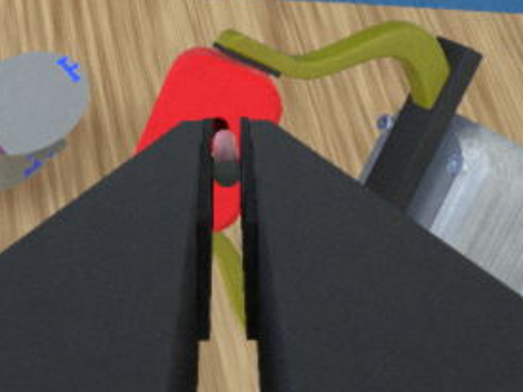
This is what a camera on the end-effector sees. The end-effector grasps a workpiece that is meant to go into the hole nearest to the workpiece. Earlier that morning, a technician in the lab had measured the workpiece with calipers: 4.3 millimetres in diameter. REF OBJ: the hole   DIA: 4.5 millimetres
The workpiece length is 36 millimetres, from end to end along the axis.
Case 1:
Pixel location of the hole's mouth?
[218, 128]

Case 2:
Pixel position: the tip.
[224, 141]

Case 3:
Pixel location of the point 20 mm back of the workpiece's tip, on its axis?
[225, 157]

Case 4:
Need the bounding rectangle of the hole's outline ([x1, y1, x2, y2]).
[207, 118, 229, 139]

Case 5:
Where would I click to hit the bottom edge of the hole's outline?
[218, 139]

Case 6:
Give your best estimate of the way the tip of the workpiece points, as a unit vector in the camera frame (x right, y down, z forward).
[-0.02, 0.01, 1.00]

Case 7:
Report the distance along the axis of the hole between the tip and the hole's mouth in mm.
Unclear from nearly end-on: about 3 to 21 mm. A look from the side would settle it.

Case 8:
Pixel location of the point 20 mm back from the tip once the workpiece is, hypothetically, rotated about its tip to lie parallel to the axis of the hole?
[225, 166]

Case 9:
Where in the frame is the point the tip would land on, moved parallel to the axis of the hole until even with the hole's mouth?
[224, 132]

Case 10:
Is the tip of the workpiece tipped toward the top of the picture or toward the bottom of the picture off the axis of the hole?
Down

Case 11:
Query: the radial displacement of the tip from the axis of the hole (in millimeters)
1.5

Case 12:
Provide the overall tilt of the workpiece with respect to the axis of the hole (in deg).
4
